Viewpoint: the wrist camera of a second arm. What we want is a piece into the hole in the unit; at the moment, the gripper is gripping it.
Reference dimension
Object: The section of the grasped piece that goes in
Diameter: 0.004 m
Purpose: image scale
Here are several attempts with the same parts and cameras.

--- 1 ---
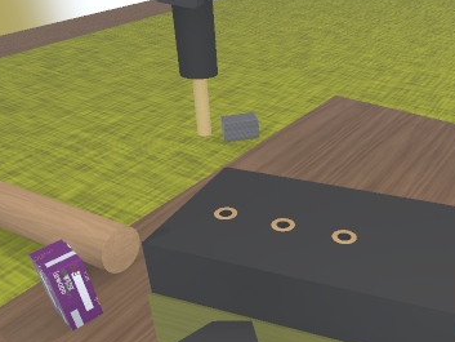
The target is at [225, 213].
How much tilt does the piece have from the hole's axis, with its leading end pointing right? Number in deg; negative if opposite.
0
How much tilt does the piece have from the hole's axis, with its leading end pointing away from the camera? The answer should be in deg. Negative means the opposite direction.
1

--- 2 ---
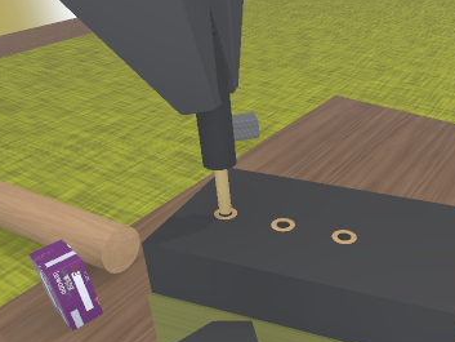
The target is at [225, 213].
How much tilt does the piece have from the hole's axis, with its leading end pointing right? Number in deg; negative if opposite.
2
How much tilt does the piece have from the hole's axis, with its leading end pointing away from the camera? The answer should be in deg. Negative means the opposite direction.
-1

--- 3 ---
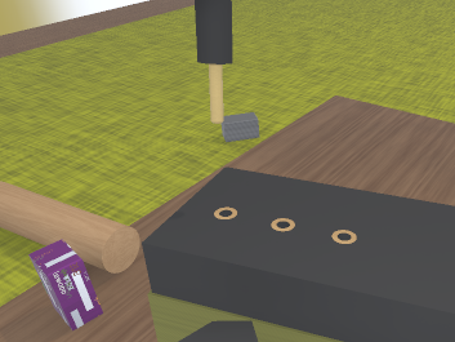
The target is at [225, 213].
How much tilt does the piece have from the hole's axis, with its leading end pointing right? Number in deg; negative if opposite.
-3
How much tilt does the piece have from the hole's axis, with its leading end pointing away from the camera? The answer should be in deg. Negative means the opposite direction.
-8
